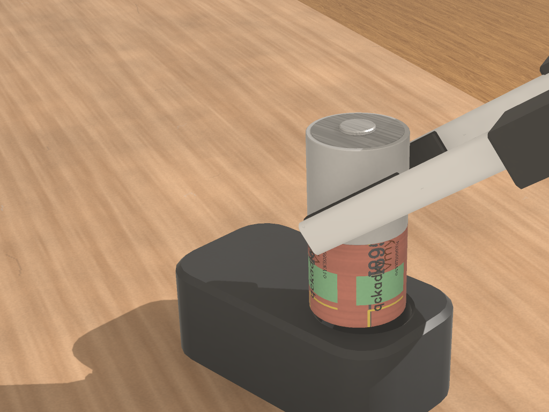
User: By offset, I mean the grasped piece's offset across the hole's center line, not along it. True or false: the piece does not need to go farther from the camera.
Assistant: False

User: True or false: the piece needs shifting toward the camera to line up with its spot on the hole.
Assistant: False

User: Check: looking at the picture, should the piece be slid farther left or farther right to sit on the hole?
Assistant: Farther right

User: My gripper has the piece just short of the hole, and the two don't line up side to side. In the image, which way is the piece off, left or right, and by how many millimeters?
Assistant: Left, 1.5 mm
